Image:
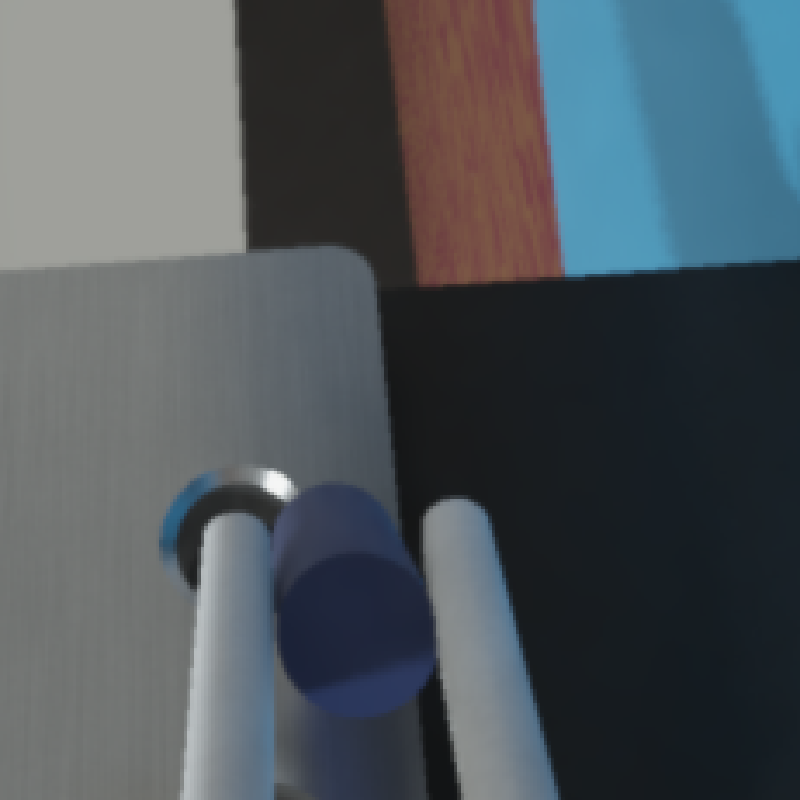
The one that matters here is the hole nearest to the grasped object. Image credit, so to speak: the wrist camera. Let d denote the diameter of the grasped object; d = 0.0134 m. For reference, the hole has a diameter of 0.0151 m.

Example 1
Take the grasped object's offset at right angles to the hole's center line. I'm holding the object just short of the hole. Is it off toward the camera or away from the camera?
It's off toward the camera.
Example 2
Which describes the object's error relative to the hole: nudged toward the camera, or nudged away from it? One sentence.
It's nudged toward the camera.
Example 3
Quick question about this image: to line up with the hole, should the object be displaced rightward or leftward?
It should be displaced leftward.
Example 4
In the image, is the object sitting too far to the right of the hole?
Yes
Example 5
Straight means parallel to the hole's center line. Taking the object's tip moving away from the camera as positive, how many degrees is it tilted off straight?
30°
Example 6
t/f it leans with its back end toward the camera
true
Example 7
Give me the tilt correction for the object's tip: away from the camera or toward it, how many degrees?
Toward the camera, 30°
